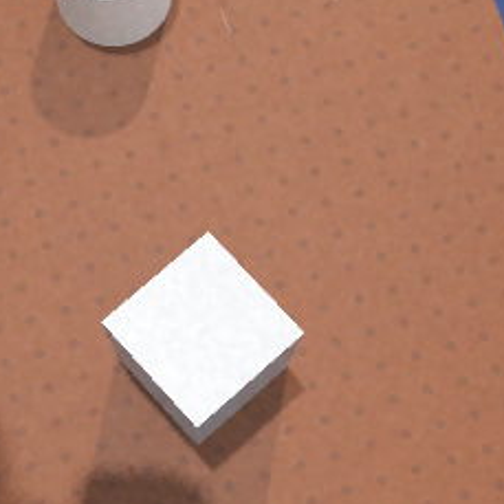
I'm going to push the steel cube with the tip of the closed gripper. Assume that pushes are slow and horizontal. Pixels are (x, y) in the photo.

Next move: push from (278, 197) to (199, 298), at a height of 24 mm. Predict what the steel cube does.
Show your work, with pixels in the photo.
In the photo, it goes mostly down.
The center of mass is at (202, 345).
The push's line passes left of the center of mass.
Pushing down, left of the center of mass, turns it counterclockwise.
Answer: It slides, and turns counterclockwise by about 15° (seen from above).
